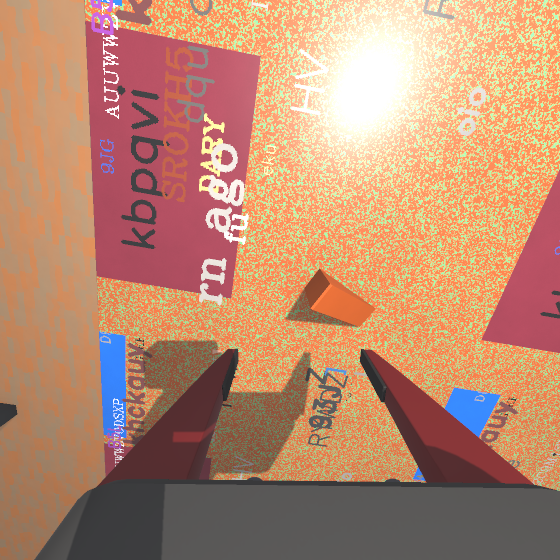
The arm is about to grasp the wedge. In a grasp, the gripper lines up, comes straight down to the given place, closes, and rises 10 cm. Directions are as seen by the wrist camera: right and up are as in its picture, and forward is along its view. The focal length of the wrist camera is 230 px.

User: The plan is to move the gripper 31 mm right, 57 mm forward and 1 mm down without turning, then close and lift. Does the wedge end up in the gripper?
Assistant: No
